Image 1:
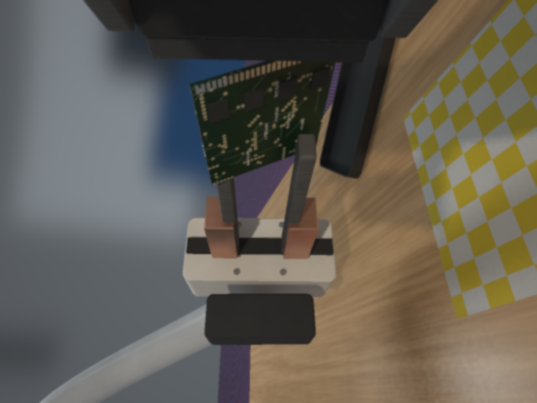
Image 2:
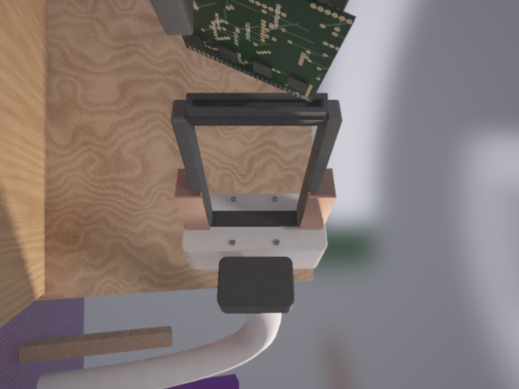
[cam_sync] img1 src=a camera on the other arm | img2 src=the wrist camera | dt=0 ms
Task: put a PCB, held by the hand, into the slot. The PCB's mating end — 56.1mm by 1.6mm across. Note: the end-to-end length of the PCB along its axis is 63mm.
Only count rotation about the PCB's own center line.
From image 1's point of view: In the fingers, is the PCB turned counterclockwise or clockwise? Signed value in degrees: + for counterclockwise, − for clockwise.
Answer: 24

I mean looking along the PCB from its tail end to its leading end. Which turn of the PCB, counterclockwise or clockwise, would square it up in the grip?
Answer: counterclockwise

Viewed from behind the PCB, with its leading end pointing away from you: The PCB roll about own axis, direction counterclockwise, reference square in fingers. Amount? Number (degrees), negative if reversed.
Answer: -24

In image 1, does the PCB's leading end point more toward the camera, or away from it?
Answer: toward
